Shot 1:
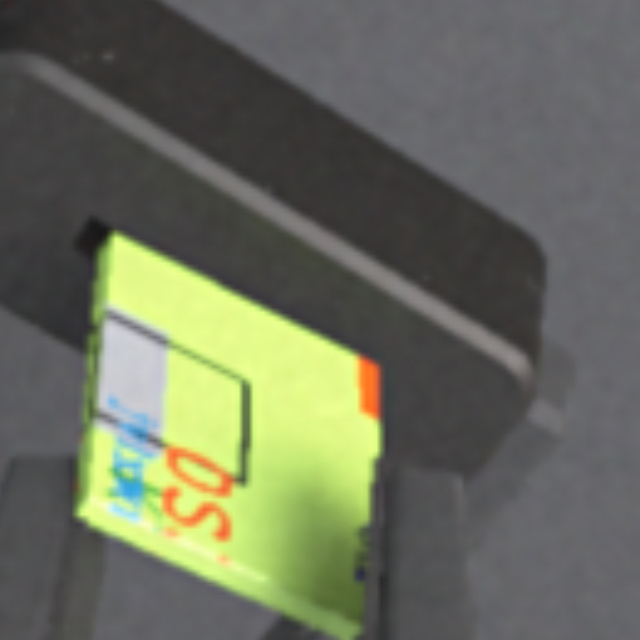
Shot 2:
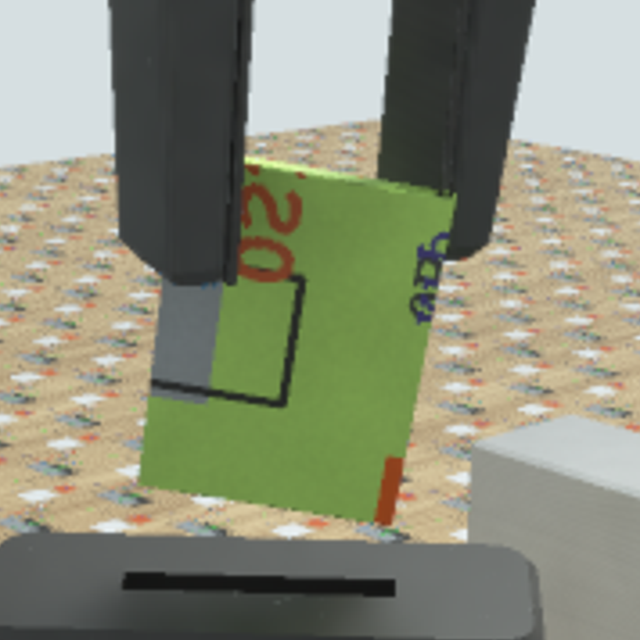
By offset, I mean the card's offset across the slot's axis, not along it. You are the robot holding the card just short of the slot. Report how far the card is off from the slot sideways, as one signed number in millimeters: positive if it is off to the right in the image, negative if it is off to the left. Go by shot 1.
+1.9 mm
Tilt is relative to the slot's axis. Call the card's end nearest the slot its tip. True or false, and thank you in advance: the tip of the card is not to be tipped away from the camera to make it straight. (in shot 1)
False
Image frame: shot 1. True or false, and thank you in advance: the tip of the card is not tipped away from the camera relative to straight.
True
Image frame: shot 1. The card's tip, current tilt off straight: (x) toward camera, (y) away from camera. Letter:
x
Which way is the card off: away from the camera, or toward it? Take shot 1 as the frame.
toward
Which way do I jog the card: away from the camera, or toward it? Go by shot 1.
away
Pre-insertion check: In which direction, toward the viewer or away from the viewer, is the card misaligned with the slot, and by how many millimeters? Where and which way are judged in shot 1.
Toward the viewer, 4.6 mm
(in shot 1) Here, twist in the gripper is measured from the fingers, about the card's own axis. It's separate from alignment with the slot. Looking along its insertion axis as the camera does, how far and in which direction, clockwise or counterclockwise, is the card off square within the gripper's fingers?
It's 32° clockwise off square in the fingers.
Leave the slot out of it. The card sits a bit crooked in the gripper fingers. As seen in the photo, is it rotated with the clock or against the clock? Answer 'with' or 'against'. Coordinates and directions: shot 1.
with
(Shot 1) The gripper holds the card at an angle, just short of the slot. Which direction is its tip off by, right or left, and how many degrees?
Left, 8 degrees
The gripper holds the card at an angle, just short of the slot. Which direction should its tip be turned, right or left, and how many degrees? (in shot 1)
Right, 8 degrees
